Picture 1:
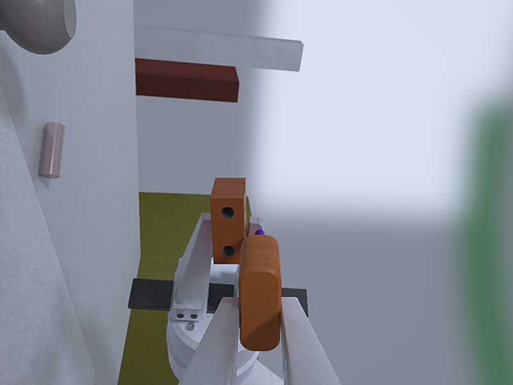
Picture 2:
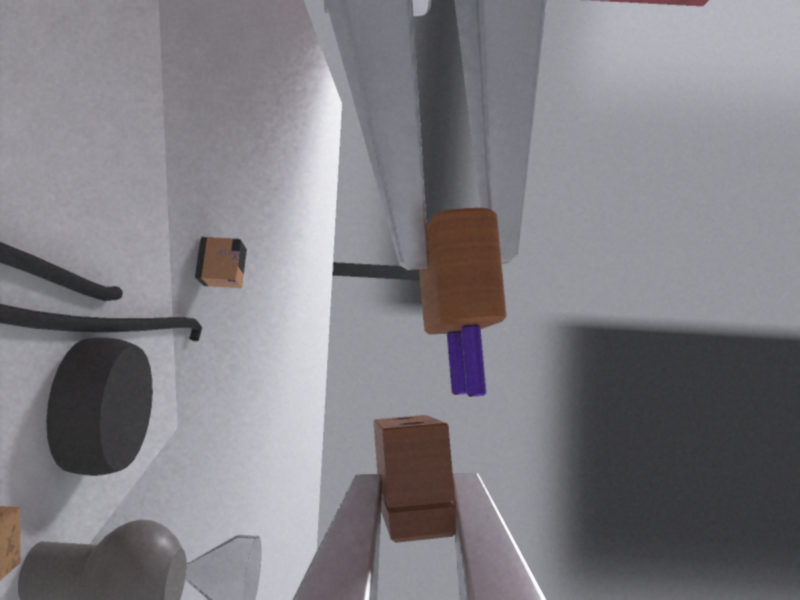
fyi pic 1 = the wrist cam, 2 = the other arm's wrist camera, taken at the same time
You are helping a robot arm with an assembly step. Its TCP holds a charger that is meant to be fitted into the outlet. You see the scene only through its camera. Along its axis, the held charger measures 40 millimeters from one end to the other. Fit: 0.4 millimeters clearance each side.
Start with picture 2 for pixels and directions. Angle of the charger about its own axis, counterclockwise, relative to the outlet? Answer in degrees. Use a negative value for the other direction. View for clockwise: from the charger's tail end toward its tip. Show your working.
Across its tip, its midline runs from [459, 395] to [476, 394]
Matched to the outlet, that would run from [459, 395] to [476, 394]
So it's rolled about 0°
Final answer: 0
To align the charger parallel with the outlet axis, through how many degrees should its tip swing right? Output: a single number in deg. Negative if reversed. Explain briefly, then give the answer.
Tip at [468, 395]
30 mm back along its center line: [457, 267]
If it were straight, that would be at [456, 267]
The difference has a component of 0.5 px right
At about 4.24 px/mm, that's 0.5 / 4.24 = 0.1 mm
Its tail end leans asin(0.1 / 30) = 0° that way
Final answer: 0
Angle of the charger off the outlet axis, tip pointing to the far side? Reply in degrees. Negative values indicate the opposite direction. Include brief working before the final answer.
If it were straight, the charger would be seen about 88° from end-on
It's seen about 88° from end-on
Its tail end leans 88 - 88 = 0°
Final answer: 0
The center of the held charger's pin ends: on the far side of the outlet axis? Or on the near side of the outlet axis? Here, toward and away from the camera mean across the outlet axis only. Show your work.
Picture 2: tip at [468, 395], outlet at [407, 420]
Picture 1: tip at [259, 252], outlet at [228, 232]
Let g be the gap along the axis, d the offset away from picture 2's camera, and s the offset to the right in picture 2
s ≈ 14.8 mm
In picture 2 it looks 4.7 mm out along the axis: 1.0 g + 0.07 d = 4.7
In picture 1 it looks 6.7 mm out along the axis: 0.49 g - 0.87 d - 0.01 s = 6.7
Solving: g = 5.1 mm, d = -5.0 mm
Final answer: Near side
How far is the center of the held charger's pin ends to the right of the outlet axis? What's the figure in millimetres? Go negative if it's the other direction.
14.8
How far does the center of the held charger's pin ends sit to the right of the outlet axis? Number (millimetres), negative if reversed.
14.8
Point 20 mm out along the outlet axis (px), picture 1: [224, 257]
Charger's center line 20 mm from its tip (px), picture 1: [259, 279]
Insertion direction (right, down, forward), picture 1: [0.01, -0.40, 0.92]
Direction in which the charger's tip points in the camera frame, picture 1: [0.01, -0.40, 0.92]
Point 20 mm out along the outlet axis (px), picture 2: [400, 337]
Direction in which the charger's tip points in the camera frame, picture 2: [0.08, 0.99, -0.11]
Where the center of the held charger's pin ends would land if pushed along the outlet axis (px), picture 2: [470, 417]
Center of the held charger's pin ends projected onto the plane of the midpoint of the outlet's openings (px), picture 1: [259, 246]
